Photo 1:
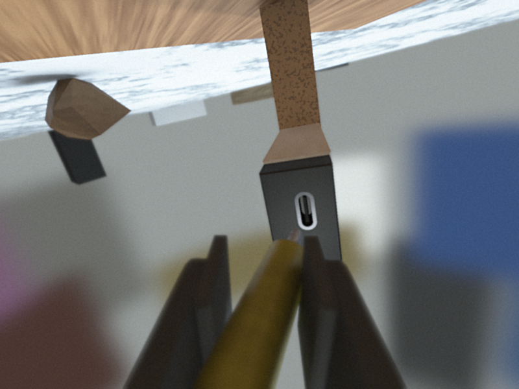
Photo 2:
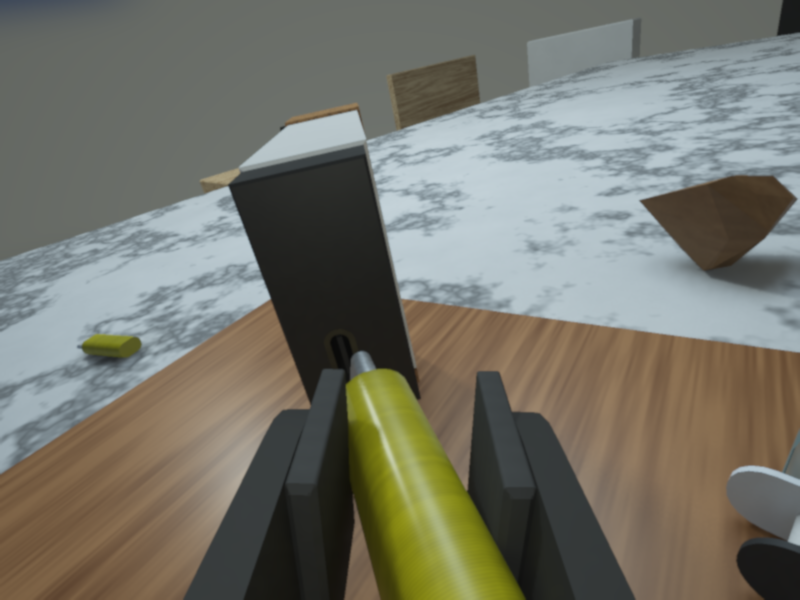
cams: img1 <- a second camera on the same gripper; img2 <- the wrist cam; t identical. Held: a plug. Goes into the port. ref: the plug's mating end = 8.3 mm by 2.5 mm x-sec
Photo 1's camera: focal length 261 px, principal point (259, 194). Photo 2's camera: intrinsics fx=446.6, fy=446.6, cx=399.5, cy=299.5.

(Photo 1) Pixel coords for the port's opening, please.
(305, 211)
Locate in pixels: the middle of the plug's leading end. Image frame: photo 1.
(295, 244)
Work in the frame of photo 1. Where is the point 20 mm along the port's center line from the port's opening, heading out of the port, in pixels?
(306, 260)
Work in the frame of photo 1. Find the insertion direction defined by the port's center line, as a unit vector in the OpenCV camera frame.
[0.16, -0.37, 0.91]
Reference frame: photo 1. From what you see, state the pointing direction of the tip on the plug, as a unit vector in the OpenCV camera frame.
[0.34, -0.39, 0.86]
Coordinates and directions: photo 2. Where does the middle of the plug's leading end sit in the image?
(359, 379)
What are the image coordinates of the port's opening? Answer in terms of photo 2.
(344, 358)
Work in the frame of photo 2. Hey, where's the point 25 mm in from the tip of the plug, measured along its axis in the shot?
(428, 555)
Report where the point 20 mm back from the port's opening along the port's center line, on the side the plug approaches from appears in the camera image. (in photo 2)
(344, 461)
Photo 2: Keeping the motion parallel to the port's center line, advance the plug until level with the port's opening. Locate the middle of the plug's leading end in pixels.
(358, 338)
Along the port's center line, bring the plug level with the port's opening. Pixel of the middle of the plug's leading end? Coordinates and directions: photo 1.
(296, 222)
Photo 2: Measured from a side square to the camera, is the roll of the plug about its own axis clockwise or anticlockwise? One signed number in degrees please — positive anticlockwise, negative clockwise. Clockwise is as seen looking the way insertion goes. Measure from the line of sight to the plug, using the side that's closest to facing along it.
-18
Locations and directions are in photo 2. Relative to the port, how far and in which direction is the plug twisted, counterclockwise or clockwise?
It's twisted 15° clockwise.
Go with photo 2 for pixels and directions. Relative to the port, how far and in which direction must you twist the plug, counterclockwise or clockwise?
Twist it 15° counterclockwise.
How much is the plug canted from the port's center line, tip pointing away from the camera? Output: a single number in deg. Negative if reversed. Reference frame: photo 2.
3
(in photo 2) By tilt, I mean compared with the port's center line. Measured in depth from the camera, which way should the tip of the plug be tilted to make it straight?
Toward the camera
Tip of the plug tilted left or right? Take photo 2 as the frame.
Left
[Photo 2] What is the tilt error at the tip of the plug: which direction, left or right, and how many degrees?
Left, 11°
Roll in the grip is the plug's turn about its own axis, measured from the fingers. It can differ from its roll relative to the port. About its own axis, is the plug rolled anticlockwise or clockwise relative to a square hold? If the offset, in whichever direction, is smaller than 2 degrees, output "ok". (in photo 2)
Clockwise
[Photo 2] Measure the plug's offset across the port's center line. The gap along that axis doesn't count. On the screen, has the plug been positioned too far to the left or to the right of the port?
It has been positioned too far to the right.
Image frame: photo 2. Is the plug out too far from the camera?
No
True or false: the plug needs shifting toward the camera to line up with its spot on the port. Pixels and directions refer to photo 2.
False
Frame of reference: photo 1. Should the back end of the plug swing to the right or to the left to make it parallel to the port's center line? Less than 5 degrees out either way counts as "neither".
Right
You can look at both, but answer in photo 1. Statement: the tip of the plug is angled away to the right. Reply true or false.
true
